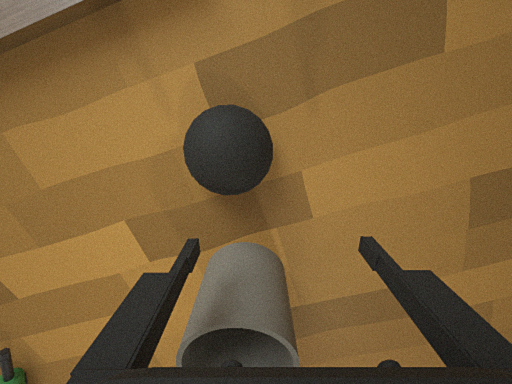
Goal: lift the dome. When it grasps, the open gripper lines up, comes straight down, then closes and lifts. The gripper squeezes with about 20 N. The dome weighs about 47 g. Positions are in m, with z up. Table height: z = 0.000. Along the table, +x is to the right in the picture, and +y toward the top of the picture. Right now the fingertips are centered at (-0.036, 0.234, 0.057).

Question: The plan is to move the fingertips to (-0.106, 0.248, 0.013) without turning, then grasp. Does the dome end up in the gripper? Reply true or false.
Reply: false
